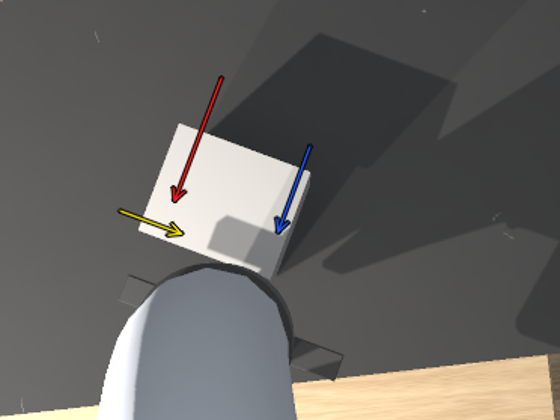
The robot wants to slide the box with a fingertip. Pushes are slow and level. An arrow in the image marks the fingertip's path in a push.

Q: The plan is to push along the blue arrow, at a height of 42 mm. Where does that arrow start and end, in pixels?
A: From [310, 146] to [278, 231]

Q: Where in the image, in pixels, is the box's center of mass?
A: [230, 205]

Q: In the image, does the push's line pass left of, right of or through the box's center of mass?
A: Right of it

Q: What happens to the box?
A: It slides, and turns clockwise by about 30° (seen from above).
